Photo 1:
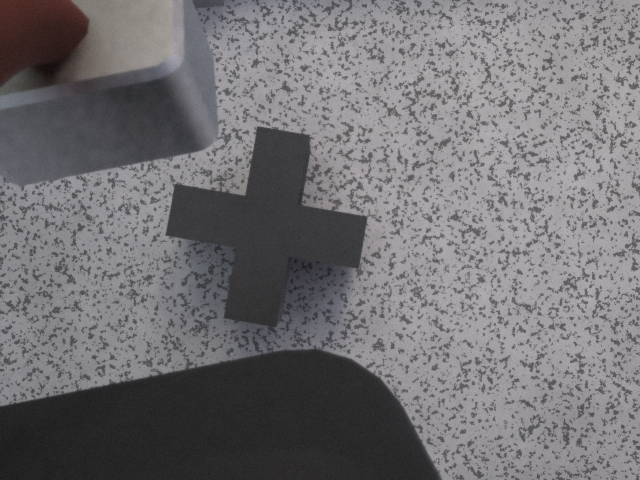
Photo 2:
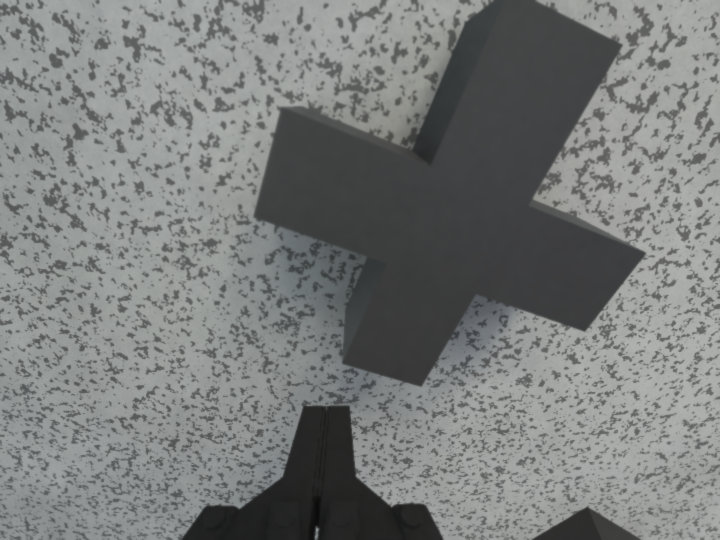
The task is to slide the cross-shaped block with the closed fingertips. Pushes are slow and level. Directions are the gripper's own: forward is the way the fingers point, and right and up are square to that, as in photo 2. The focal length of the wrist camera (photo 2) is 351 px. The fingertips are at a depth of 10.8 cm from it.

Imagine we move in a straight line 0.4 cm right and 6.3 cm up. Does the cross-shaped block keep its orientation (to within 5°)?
No.

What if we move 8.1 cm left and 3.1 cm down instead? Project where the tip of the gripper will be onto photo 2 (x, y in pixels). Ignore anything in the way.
(96, 487)
